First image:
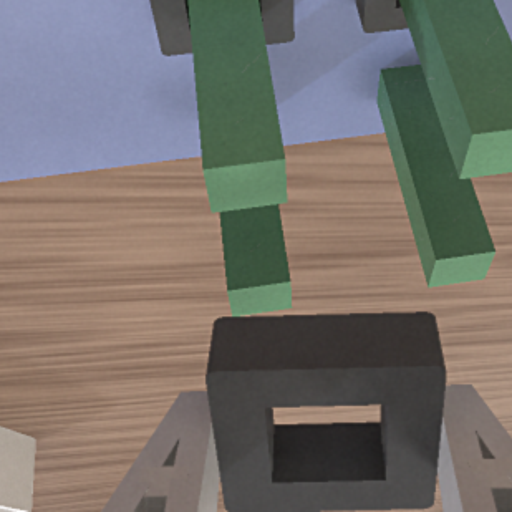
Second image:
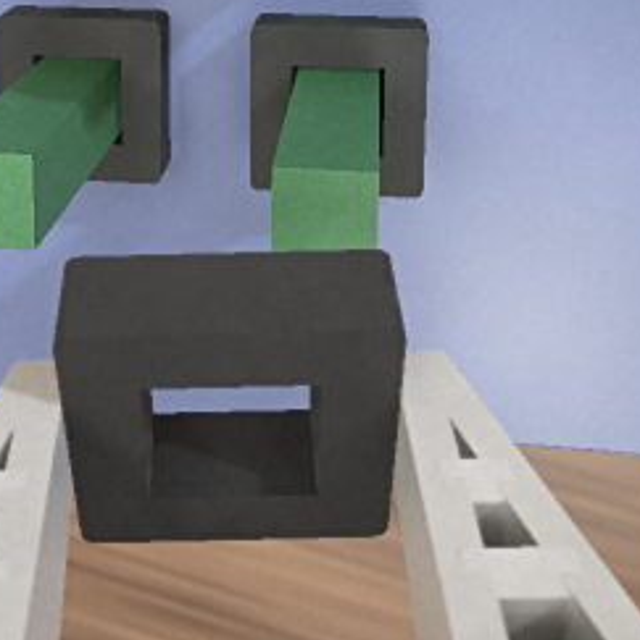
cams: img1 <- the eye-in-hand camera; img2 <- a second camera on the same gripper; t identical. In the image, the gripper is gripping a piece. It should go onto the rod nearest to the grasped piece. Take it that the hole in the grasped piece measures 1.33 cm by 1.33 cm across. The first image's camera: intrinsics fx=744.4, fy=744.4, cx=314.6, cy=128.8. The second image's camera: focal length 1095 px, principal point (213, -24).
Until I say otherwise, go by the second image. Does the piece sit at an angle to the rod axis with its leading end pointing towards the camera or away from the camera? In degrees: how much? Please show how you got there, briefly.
If it were straight, the piece would be seen about 30° from end-on
It's seen about 51° from end-on
Its tail end leans 51 - 30 = 21° away from the camera, so its leading end points towards the camera
=> towards, 21 deg
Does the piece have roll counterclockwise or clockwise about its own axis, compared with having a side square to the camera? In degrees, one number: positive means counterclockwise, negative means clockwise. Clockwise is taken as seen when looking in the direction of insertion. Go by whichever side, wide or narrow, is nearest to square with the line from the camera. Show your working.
Across its leading end, its midline runs from (77, 363) to (382, 355)
Square to the camera, that would run from (77, 363) to (382, 355)
So it's rolled about 0°
=> 0
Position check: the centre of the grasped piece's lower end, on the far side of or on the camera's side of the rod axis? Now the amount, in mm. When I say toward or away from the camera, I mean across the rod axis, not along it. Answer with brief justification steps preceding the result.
The second image: leading end at (229, 359), rod at (324, 219)
The first image: leading end at (326, 387), rod at (247, 187)
Let g be the gap along the axis, d the offset away from the second image's camera, and s the offset to the right in the second image
s ≈ -6.3 mm
In the second image it looks 12.3 mm out along the axis: 0.39 g + 0.92 d + 0.06 s = 12.3
In the first image it looks 25.3 mm out along the axis: 0.84 g - 0.54 d - 0.09 s = 25.3
Solving: g = 30.1 mm, d = 1.0 mm
=> far side, 1.0 mm
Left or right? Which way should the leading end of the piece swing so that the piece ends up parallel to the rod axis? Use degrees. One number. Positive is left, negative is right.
-11
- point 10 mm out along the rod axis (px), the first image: (254, 247)
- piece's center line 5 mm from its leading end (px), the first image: (327, 422)
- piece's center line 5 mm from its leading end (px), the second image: (231, 411)
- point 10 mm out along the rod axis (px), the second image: (319, 259)
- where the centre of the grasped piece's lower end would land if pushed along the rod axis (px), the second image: (265, 216)
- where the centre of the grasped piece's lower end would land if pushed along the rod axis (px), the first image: (290, 181)
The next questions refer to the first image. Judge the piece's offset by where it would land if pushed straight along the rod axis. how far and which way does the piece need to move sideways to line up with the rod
6.4 mm left
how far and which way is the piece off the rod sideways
6.4 mm right
